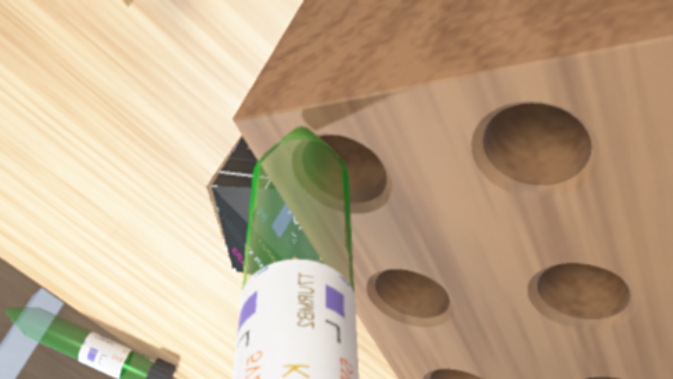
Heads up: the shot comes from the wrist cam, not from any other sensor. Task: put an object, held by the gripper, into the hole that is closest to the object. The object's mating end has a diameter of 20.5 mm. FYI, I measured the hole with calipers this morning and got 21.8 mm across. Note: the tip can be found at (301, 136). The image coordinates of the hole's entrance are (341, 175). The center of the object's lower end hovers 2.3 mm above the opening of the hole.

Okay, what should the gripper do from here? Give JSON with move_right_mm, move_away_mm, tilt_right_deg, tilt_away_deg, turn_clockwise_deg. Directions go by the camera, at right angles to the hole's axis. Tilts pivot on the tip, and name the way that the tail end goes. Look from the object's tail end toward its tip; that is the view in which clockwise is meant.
{"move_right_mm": 12.4, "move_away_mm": 8.2, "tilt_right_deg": -15, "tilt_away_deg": 20, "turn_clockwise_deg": 0}
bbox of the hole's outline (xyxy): [299, 140, 384, 208]
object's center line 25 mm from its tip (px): (300, 200)
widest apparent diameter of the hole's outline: 90 px
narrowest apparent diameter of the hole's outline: 60 px
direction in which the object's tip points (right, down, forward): [0.04, -0.74, 0.67]
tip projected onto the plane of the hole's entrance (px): (305, 129)
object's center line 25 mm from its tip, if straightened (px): (258, 215)
